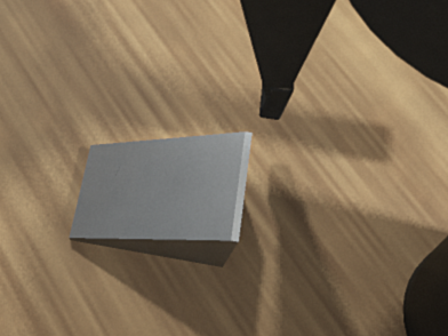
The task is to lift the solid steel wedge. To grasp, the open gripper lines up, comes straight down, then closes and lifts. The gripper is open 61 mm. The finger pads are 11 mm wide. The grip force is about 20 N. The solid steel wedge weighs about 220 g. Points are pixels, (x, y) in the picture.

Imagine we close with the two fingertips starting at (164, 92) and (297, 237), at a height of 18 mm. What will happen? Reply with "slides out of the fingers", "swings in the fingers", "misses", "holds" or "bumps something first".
slides out of the fingers
